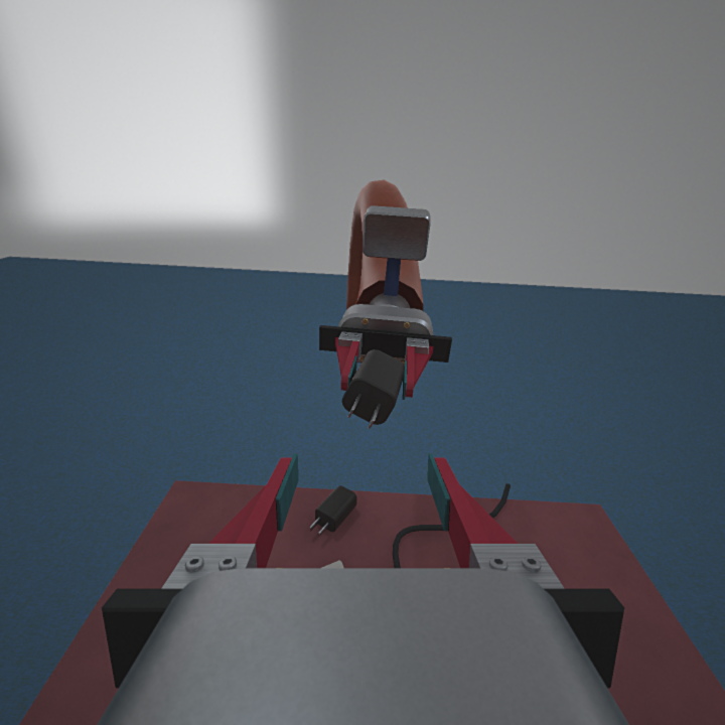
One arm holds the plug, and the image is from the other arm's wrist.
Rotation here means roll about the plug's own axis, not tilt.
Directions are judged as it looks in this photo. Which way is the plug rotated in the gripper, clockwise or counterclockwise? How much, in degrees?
21.2° clockwise
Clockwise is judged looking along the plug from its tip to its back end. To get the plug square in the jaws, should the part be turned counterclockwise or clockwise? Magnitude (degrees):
21.2° counterclockwise
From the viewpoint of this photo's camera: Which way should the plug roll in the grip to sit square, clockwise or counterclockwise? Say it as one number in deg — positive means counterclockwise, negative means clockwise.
21.2
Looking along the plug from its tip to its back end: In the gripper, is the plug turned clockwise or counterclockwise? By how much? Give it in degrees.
21.2° clockwise
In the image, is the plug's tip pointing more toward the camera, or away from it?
Toward
